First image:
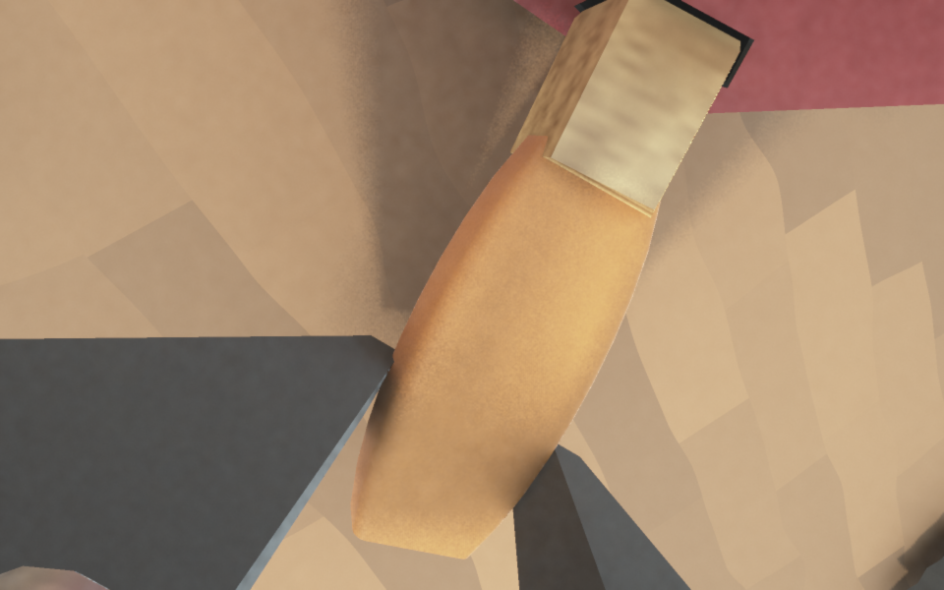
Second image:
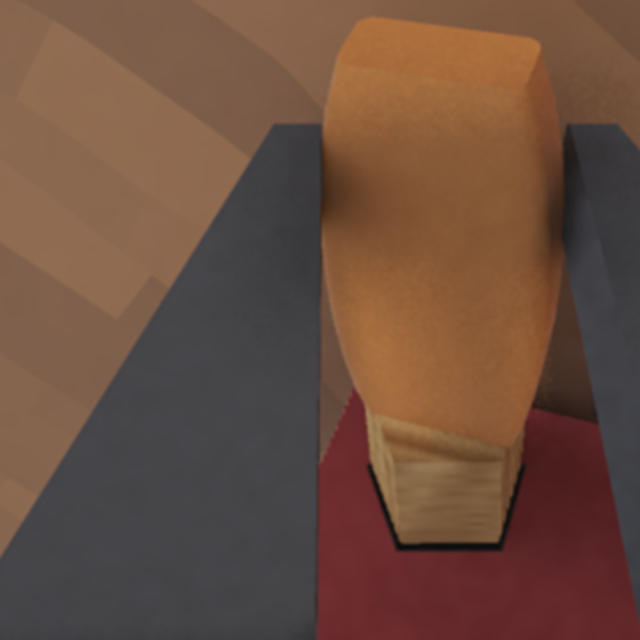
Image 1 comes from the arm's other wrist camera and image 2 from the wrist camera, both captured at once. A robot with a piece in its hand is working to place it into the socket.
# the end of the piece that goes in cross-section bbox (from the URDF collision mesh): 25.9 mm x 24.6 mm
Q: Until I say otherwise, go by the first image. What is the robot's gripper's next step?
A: It's lined up and straight, so slide it straight in.
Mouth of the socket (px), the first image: [662, 38]
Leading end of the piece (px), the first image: [660, 39]
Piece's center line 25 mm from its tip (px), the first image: [582, 193]
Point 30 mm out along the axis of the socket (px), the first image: [568, 221]
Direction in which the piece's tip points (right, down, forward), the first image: [0.44, -0.89, -0.16]
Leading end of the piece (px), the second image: [446, 486]
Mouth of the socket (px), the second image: [446, 488]
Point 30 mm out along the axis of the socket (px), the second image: [444, 378]
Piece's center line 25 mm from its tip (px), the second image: [445, 397]
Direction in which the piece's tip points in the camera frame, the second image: [0.08, 0.74, 0.67]
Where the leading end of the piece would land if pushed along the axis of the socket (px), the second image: [446, 487]
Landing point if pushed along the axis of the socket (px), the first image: [661, 38]
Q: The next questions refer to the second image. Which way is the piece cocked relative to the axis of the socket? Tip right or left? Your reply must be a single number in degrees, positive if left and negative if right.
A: 0
